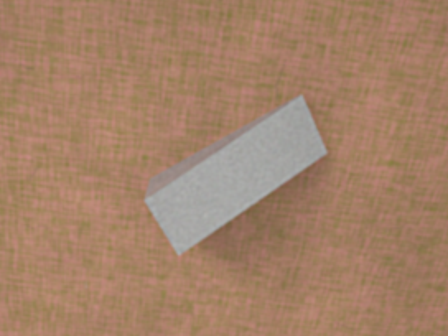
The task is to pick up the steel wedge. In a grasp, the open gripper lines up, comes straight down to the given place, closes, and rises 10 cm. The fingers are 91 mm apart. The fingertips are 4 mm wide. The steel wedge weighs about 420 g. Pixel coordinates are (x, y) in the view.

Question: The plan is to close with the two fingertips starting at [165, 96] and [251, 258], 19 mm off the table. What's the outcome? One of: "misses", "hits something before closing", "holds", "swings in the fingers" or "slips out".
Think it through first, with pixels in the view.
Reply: Way in: clear.
The fingers overlap it by 8 mm from their tips.
Width at the pads: 31 mm
Once gripped, the pads press on it head-on.
Weight: about 420 g
Center of mass: [217, 183], 2 mm horizontally from the middle of where it's gripped
The pads can hold that.
Answer: holds
